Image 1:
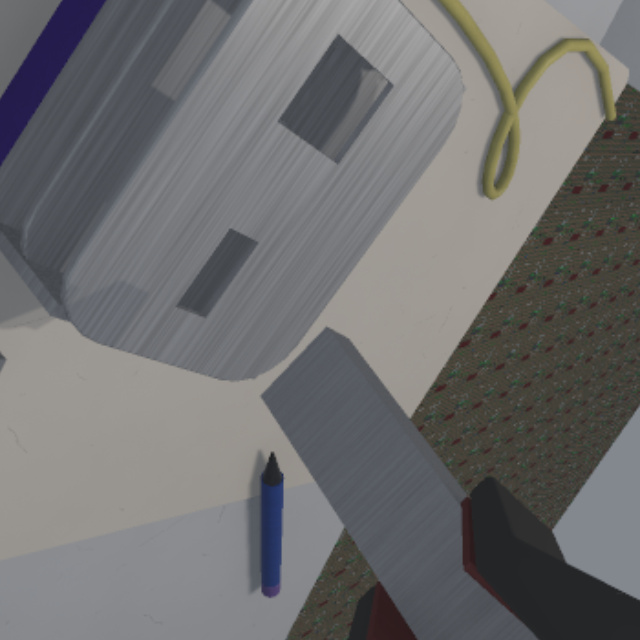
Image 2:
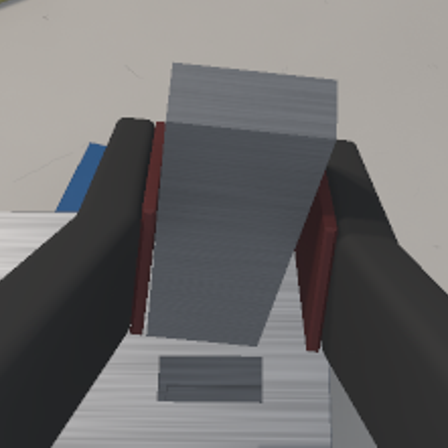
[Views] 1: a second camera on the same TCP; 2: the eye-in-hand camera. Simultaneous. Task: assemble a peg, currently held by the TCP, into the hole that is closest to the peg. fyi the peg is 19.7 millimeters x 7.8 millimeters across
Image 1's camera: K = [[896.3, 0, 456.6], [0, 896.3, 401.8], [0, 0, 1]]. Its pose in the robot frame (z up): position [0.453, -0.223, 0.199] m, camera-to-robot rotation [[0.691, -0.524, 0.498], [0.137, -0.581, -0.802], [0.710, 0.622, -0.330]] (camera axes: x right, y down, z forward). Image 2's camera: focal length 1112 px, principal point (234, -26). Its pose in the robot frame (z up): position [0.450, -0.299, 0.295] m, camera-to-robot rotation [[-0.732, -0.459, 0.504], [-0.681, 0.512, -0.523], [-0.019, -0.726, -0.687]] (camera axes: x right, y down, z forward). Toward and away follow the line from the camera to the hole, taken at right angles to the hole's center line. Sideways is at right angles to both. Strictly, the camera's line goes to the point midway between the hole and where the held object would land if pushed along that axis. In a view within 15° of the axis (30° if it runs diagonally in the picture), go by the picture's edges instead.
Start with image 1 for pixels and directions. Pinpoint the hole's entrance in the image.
(217, 274)

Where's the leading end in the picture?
(304, 367)

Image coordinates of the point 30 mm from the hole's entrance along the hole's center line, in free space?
(293, 352)

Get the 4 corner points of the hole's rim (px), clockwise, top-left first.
(230, 227), (259, 242), (205, 318), (175, 306)

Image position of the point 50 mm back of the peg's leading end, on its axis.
(437, 555)

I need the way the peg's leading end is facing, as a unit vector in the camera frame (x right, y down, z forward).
[-0.54, -0.67, 0.50]

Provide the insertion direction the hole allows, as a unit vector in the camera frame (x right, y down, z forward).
[-0.64, -0.60, 0.48]

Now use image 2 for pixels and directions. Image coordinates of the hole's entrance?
(210, 378)

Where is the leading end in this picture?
(203, 319)

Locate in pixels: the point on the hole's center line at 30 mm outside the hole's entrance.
(203, 327)

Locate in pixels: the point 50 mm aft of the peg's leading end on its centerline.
(227, 212)

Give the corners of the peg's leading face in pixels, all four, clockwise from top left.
(151, 292), (259, 303), (257, 346), (146, 336)

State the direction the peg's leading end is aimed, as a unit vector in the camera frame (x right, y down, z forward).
[-0.09, 0.56, 0.82]

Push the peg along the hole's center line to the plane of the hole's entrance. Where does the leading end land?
(211, 380)

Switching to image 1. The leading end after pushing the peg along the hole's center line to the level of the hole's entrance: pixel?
(215, 274)

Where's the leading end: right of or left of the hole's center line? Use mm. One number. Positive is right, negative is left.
-0.3

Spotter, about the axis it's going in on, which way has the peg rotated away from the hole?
Clockwise

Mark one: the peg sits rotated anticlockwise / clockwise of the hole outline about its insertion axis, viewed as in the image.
clockwise
